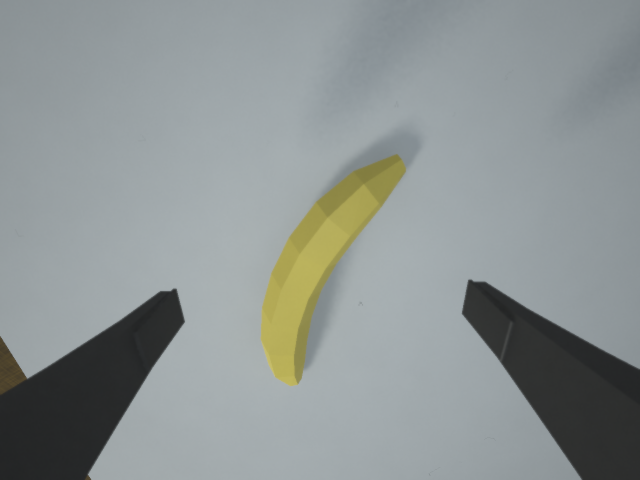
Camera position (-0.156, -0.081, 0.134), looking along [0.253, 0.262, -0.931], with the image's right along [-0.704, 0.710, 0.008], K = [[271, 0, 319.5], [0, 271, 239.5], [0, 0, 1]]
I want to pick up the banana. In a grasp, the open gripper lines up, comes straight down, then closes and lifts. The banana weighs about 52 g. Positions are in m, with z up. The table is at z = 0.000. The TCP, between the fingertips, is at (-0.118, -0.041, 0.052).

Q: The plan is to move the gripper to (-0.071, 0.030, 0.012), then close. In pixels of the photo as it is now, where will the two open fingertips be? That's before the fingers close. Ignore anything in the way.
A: (265, 384) and (432, 379)

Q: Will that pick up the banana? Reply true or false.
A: false

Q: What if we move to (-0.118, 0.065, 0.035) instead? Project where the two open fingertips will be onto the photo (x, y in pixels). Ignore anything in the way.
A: (369, 407) and (565, 401)

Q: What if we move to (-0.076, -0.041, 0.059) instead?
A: (105, 387) and (378, 379)
